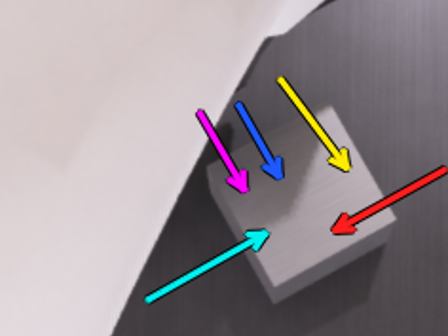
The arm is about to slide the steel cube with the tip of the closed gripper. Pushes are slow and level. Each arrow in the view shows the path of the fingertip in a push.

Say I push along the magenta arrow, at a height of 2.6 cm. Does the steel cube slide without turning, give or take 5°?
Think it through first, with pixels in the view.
The push goes from (199, 112) to (244, 189).
In the view, it goes mostly down.
The center of mass is at (299, 205).
The push's line passes left of the center of mass.
Pushing down, left of the center of mass, turns it counterclockwise.
Answer: No.
